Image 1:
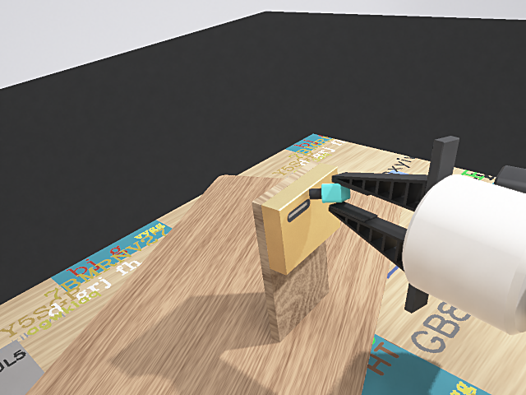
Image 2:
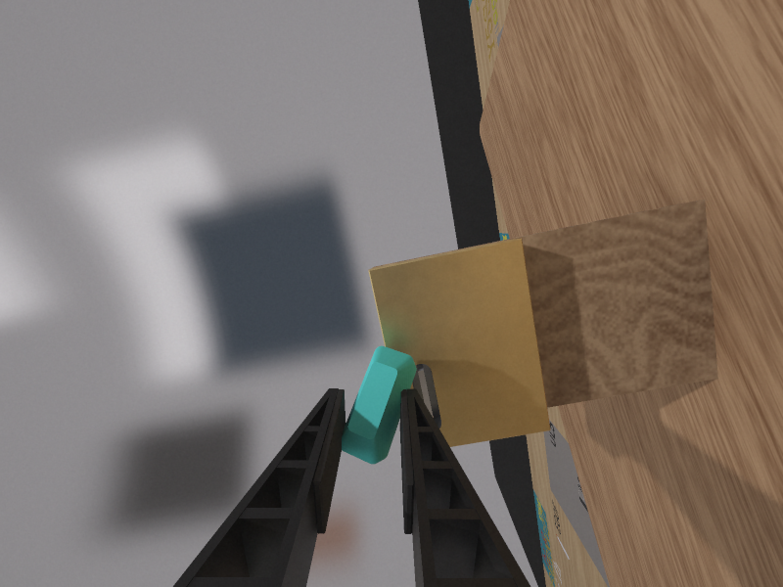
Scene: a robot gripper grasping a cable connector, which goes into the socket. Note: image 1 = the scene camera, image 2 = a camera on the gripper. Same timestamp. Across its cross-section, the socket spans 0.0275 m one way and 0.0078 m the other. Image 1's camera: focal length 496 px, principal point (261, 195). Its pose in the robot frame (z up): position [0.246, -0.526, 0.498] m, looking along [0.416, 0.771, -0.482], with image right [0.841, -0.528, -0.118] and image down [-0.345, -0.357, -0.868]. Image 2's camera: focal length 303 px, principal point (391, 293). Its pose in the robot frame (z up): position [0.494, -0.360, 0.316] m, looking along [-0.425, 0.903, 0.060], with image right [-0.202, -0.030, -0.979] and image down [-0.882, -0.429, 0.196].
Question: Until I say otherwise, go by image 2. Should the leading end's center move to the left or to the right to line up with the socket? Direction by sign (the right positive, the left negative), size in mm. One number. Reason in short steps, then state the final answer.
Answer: Leading end at (388, 405), socket at (426, 398)
Gap along the axis ≈ 8.3 mm
Pushed straight in, it lands at (389, 394)
Its miss has a component of 36.7 px to the left
Scale that way ≈ 2.68 px/mm
Offset = 36.7 / 2.68 = 13.7 mm
Answer: 13.7

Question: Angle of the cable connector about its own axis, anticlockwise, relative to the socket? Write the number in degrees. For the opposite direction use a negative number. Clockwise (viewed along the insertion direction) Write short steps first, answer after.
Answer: Across its leading end, its midline runs from (374, 446) to (401, 369)
Matched to the socket, that would run from (394, 448) to (383, 367)
So it's rolled about 30° clockwise
Answer: -30

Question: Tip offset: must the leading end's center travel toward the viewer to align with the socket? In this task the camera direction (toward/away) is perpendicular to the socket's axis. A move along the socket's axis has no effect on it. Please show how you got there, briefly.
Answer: Image 2: leading end at (388, 405), socket at (426, 398)
Image 1: leading end at (310, 194), socket at (299, 210)
Let g be the gap along the axis, d the offset away from image 2's camera, and s the offset to the right in image 2
s ≈ -13.7 mm
In image 2 it looks 0.6 mm out along the axis: 0.45 g + 0.88 d + 0.11 s = 0.6
In image 1 it looks 4.3 mm out along the axis: 0.84 g - 0.47 d + 0.26 s = 4.3
Solving: g = 8.3 mm, d = -1.9 mm
Answer: No

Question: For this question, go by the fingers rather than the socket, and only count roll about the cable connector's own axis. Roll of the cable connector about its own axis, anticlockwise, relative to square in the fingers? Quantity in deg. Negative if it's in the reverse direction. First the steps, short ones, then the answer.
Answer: Across its leading end, its midline runs from (374, 446) to (401, 369)
Square in the fingers, that would run from (388, 449) to (388, 367)
So it's rolled about 21° clockwise
Answer: -21

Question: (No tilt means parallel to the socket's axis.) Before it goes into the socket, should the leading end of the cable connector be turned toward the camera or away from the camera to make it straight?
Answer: toward

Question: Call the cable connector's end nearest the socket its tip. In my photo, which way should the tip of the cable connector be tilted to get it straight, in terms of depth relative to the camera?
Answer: Toward the camera

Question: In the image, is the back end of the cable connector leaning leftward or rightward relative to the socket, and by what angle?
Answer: Leftward, 5°

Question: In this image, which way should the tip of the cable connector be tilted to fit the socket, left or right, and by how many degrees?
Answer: Left, 5 degrees

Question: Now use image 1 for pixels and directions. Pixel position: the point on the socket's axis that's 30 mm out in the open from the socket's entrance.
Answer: (335, 221)

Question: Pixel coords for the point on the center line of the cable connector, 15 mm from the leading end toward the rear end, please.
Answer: (332, 193)

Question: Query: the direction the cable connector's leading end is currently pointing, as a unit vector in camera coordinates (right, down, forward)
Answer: [-0.98, 0.04, 0.17]

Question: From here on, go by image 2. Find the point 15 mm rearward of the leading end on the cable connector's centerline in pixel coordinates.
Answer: (381, 402)

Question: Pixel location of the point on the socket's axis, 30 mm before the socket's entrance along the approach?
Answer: (435, 450)

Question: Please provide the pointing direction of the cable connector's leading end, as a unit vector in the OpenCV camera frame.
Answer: [0.14, 0.41, 0.90]

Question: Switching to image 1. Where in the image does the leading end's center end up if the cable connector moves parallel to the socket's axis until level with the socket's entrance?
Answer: (300, 191)
